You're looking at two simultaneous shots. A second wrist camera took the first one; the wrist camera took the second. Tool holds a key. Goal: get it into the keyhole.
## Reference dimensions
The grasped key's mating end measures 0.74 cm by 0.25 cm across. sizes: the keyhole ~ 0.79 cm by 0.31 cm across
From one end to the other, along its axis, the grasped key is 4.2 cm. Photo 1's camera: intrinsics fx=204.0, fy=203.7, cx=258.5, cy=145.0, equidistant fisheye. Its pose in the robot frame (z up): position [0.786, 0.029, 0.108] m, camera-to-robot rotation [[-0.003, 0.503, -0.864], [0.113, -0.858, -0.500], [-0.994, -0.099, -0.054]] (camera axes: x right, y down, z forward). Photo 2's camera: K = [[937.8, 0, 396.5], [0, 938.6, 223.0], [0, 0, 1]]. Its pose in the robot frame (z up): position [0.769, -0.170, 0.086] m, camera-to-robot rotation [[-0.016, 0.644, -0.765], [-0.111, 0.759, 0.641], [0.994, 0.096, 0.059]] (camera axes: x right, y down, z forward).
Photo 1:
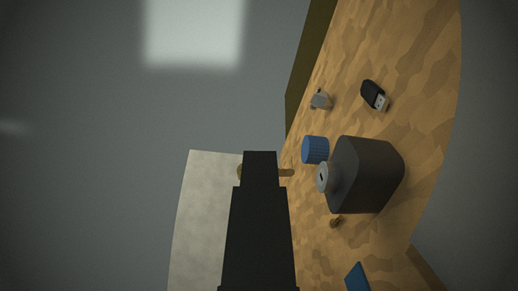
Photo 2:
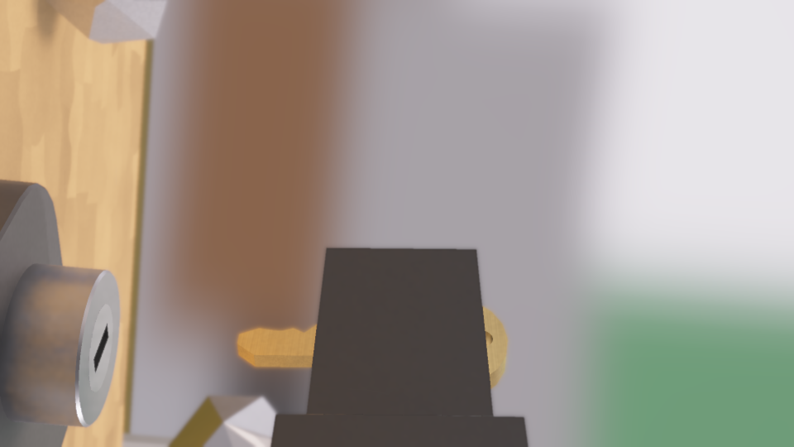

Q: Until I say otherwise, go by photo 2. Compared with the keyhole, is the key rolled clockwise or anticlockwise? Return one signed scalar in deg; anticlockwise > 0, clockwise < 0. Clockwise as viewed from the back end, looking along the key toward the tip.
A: -2
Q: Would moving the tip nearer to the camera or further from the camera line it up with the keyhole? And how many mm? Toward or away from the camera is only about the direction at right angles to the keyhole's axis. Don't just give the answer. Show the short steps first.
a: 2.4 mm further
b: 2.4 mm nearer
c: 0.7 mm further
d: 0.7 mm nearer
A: Photo 2: tip at x=238, y=344, keyhole at x=101, y=347
Photo 1: tip at x=294, y=172, keyhole at x=321, y=176
Let g be the gap along the axis, d the offset away from photo 2's camera, and s the offset downward in photo 2
s ≈ -2.3 mm
In photo 2 it looks 20.4 mm out along the axis: 0.97 g + 0.23 d = 20.4
In photo 1 it looks -2.2 mm across the axis (down is positive): -1.0 d - 0.07 s = -2.2
Solving: g = 20.5 mm, d = 2.4 mm
=> b
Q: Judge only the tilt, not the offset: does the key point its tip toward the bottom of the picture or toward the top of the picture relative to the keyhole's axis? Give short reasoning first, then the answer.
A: Tip at x=238, y=344
30 mm back along its center line: x=430, y=346
If it were straight, that would be at x=428, y=361
The difference has a component of 14.6 px toward the top of the picture
At about 6.41 px/mm, that's 14.6 / 6.41 = 2.3 mm
Its back end leans asin(2.3 / 30) = 4° that way, so its tip points toward the bottom of the picture
=> Down
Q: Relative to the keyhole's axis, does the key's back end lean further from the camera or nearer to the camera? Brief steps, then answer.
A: If it were straight, the key would be seen about 85° from end-on
It's seen about 80° from end-on
Its back end leans 85 - 80 = 5° nearer to the camera, so its tip points further from the camera
=> Nearer
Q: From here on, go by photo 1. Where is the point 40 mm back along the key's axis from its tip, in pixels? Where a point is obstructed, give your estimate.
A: x=239, y=171
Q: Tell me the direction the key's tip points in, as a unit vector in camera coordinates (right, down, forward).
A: [1.00, 0.01, 0.00]
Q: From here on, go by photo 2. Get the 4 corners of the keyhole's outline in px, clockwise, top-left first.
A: x=106, y=322, x=108, y=337, x=94, y=373, x=93, y=359
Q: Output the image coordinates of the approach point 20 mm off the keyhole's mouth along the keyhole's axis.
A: x=232, y=359
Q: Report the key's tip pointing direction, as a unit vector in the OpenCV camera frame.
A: [-1.00, -0.01, 0.00]
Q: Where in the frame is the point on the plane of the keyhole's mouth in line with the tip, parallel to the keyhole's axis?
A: x=106, y=332
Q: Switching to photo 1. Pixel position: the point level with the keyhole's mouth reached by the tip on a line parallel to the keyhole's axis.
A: x=320, y=173
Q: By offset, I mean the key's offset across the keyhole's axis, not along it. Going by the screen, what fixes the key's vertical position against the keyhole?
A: Bring it lower
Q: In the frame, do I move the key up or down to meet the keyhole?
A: down
